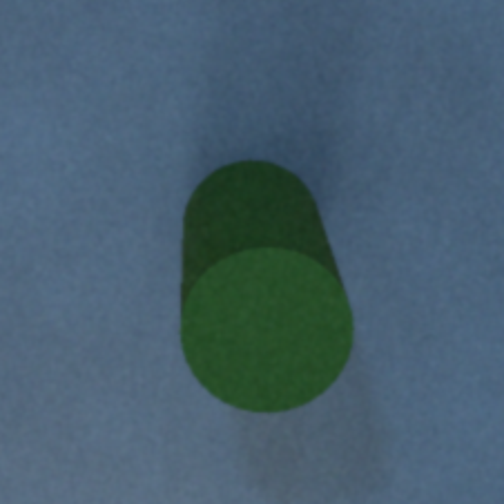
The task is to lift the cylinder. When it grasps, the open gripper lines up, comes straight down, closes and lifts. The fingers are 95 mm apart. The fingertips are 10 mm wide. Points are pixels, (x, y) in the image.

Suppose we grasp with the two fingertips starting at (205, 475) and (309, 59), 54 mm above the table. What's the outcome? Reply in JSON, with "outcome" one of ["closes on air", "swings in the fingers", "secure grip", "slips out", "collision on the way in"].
{"outcome": "secure grip"}
